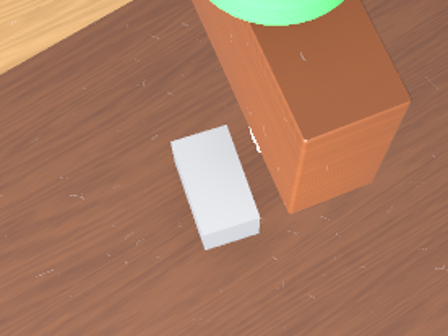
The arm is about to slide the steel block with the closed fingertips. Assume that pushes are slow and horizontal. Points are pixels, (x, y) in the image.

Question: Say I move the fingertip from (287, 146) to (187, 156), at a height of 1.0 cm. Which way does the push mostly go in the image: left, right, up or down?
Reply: left

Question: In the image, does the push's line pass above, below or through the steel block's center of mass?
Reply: Above it

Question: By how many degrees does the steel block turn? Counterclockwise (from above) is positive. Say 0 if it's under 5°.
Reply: 44
